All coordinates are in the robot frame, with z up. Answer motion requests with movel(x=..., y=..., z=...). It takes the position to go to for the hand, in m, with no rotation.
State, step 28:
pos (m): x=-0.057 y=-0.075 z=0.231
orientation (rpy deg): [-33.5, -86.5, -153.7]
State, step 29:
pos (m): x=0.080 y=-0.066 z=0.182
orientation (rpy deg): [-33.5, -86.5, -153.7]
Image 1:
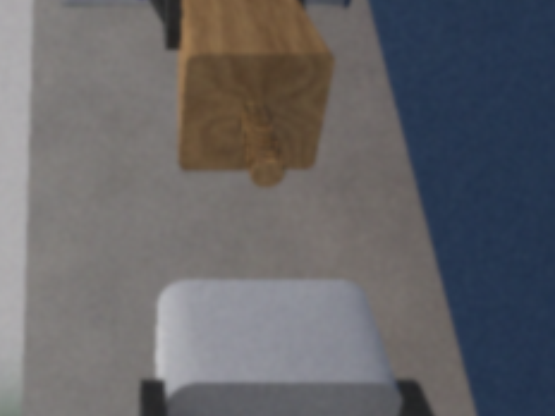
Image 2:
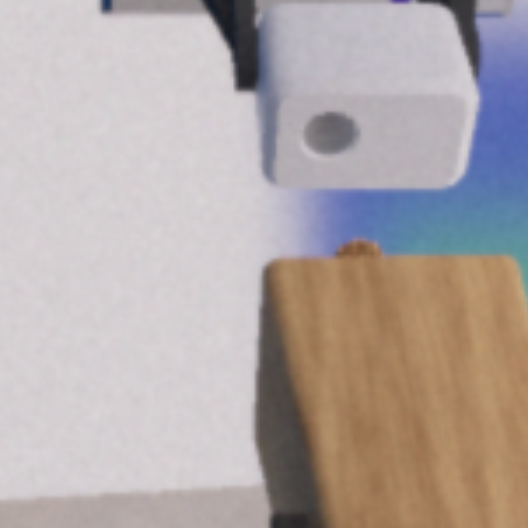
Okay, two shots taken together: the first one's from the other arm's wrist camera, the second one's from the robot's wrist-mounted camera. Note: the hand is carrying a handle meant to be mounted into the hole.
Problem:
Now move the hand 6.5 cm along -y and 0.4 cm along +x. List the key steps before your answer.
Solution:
Now at x=0.080 y=-0.066 z=0.182
Move by x=0.004 y=-0.065 z=0.000
x: 0.080 + 0.004 = 0.084
y: -0.066 - 0.065 = -0.131
z: 0.182 + 0.000 = 0.182
Final answer: movel(x=0.084, y=-0.131, z=0.182)

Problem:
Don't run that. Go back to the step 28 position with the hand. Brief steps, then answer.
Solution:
Now at x=0.080 y=-0.066 z=0.182
Move by x=-0.137 y=-0.009 z=0.049
x: 0.080 - 0.137 = -0.057
y: -0.066 - 0.009 = -0.075
z: 0.182 + 0.049 = 0.231
Final answer: movel(x=-0.057, y=-0.075, z=0.231)
